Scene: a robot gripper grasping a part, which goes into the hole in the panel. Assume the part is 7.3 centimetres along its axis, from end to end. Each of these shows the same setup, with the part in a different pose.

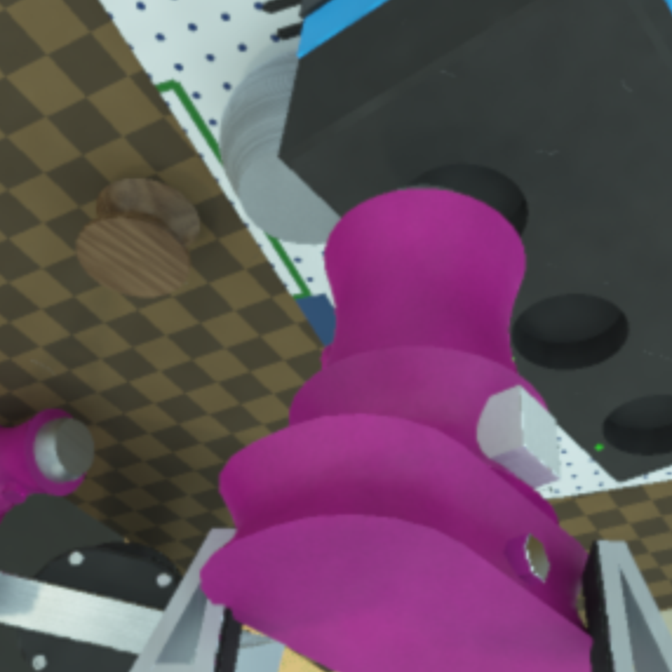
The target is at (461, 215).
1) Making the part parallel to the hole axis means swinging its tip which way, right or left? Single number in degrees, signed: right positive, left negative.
0

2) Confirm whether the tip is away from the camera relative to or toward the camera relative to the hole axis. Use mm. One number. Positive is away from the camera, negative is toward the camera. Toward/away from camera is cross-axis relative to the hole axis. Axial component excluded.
-13.4
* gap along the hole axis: 19.4 mm

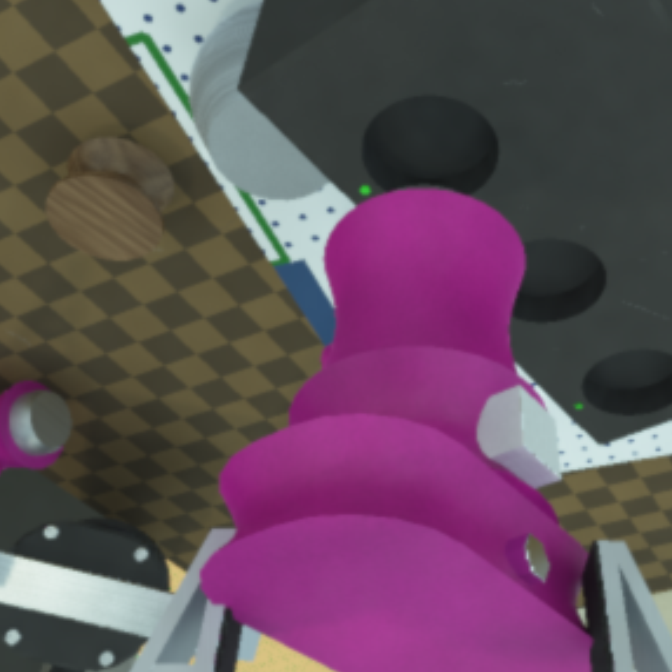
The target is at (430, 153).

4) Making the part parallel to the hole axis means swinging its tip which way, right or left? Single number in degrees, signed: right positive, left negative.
0

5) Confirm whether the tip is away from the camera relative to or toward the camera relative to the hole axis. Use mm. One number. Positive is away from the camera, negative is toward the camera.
0.2
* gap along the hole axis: 22.9 mm

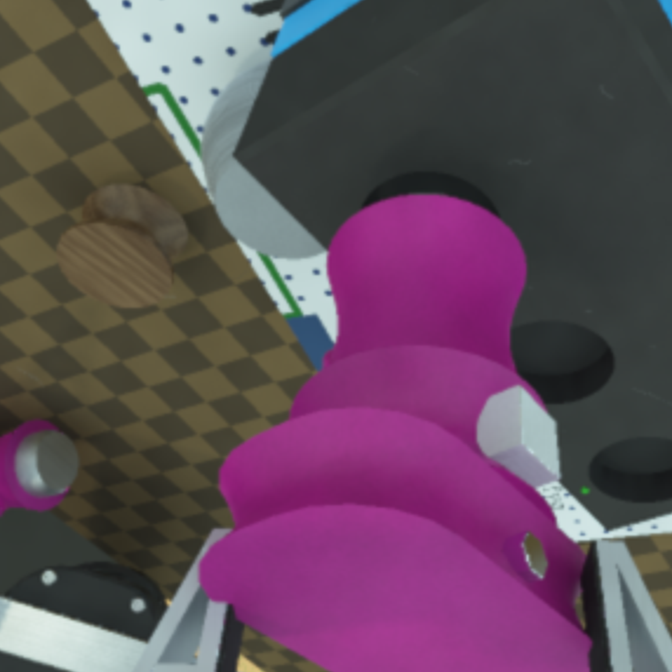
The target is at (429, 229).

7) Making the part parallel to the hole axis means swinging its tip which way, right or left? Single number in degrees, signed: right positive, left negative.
3

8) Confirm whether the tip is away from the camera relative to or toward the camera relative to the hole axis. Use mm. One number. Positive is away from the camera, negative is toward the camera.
-3.4
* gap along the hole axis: 7.0 mm

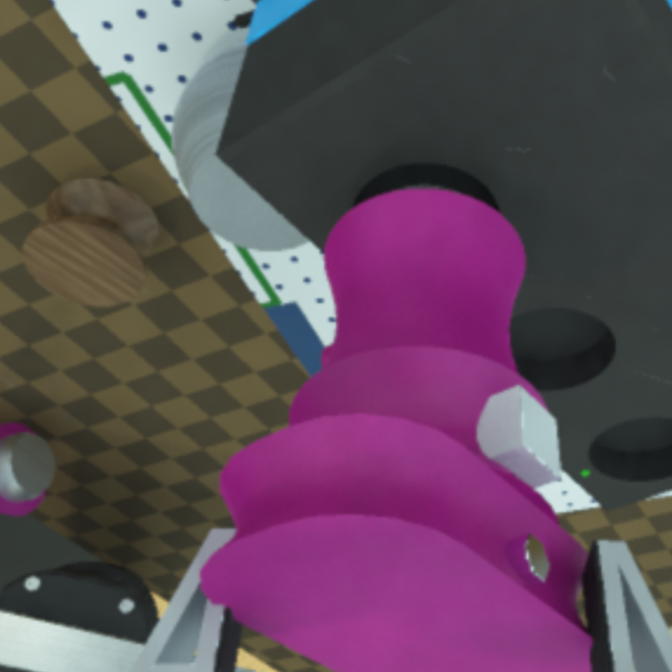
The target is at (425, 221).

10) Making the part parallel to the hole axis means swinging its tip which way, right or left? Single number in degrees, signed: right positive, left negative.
0

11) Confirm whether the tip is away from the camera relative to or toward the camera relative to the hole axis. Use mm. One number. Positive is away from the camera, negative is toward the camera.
0.0
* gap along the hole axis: 2.8 mm

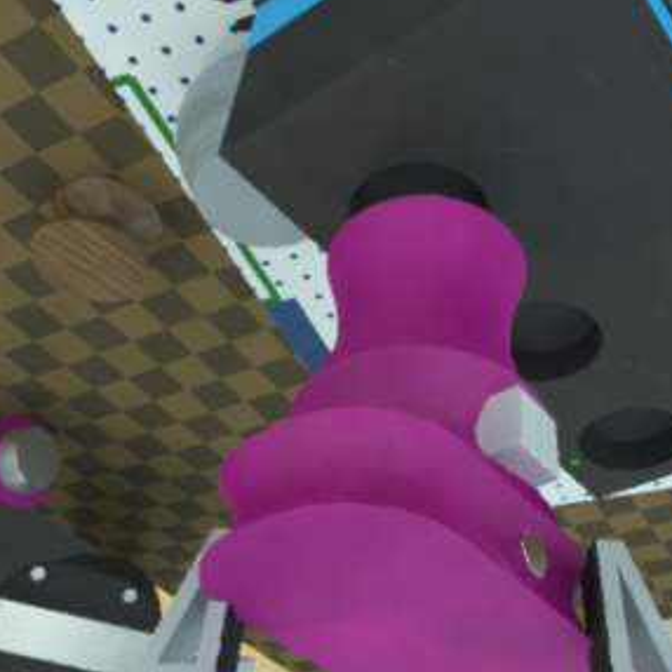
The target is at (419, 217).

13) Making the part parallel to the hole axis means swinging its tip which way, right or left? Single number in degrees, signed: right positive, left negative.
-1

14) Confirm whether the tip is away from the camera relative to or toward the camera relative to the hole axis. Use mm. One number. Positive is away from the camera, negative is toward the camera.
-2.4
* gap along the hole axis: 9.0 mm

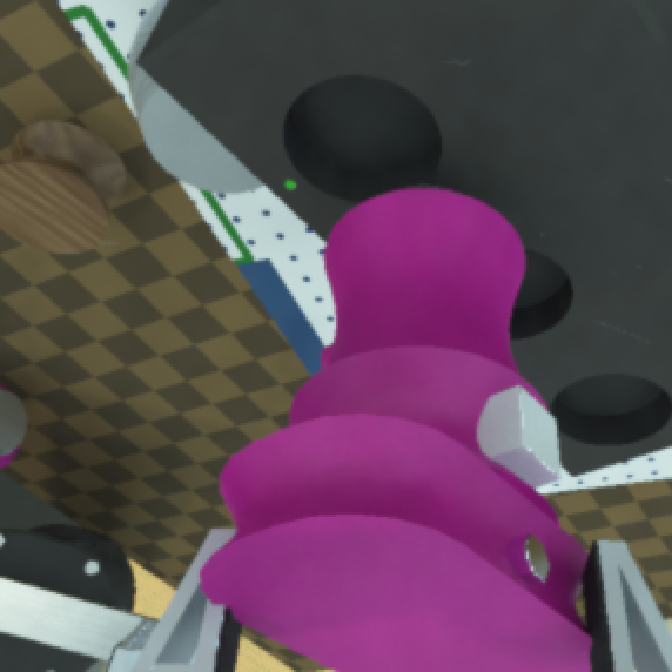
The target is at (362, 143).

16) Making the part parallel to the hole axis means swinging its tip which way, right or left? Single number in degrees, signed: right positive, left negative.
2

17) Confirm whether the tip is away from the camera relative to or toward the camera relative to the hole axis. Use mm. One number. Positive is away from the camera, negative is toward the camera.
15.3
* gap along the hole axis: 3.6 mm

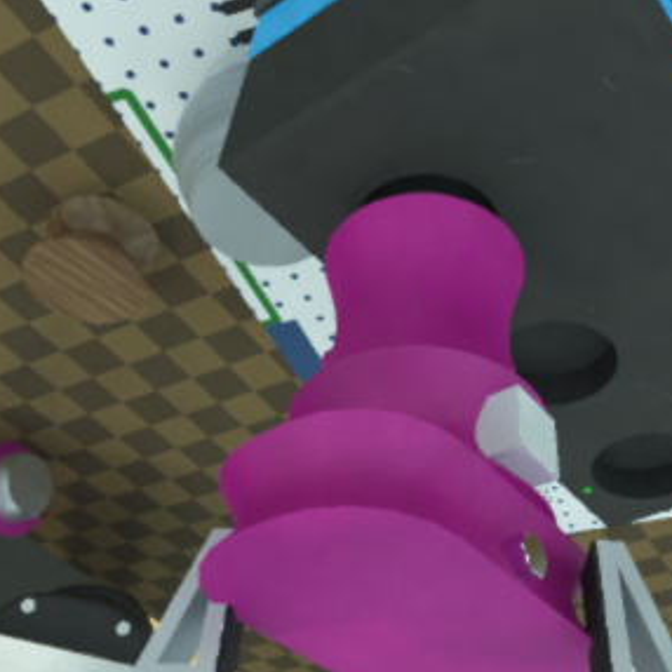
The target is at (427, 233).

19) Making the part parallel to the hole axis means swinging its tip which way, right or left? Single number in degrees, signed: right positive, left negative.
0

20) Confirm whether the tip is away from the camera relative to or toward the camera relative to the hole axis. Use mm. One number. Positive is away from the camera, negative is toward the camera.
0.4
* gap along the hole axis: 1.0 mm

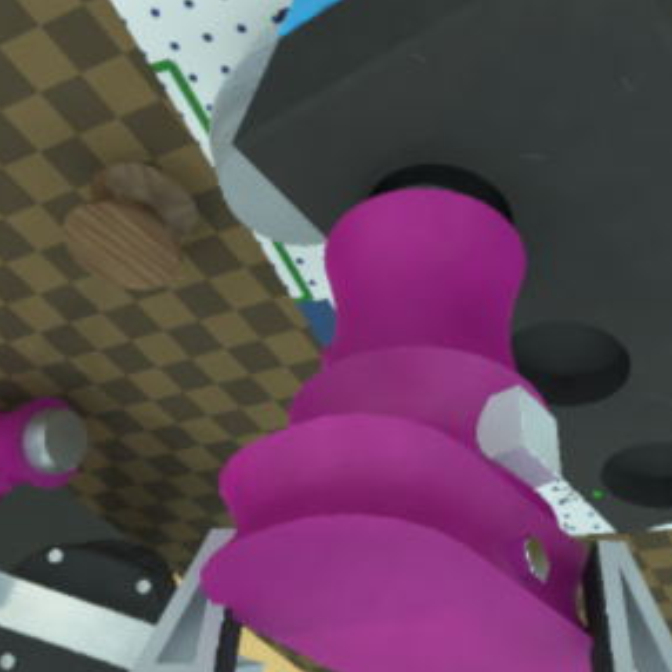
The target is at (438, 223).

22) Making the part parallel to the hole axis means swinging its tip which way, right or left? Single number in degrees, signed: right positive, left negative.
6

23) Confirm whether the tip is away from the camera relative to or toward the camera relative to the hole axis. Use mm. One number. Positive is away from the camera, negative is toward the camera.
1.3
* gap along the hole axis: 1.3 mm
